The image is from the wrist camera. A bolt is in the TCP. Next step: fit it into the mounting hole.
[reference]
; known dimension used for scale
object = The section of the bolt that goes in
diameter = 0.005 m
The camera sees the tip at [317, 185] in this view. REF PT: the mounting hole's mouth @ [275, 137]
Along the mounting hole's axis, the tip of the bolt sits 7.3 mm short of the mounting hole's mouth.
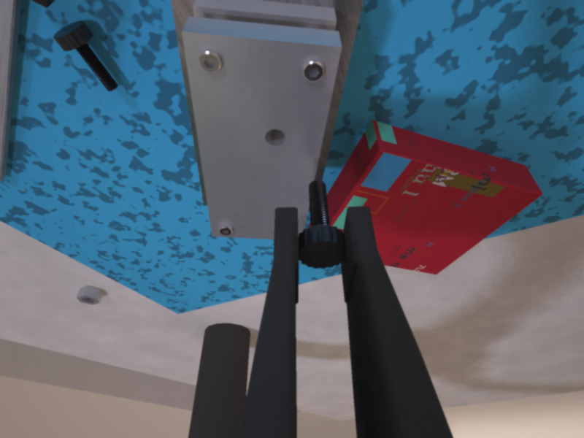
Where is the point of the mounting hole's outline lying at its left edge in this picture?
[265, 138]
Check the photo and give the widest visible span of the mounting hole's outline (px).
20 px
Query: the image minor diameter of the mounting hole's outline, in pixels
16 px
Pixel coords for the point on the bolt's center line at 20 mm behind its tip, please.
[321, 242]
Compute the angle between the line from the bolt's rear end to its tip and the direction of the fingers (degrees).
2.8°
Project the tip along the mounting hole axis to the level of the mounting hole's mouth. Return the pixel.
[315, 168]
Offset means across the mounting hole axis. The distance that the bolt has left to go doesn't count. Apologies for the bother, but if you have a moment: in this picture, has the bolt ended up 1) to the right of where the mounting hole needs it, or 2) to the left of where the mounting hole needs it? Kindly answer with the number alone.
1
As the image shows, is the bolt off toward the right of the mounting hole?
Yes
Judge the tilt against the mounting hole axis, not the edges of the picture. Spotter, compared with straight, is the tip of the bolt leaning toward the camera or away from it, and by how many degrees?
Away from the camera, 1.8°
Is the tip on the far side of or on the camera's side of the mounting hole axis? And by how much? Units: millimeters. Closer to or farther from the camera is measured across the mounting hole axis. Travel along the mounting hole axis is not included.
far side, 11.5 mm
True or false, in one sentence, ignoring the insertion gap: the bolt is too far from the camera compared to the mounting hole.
True, it is too far from the camera.
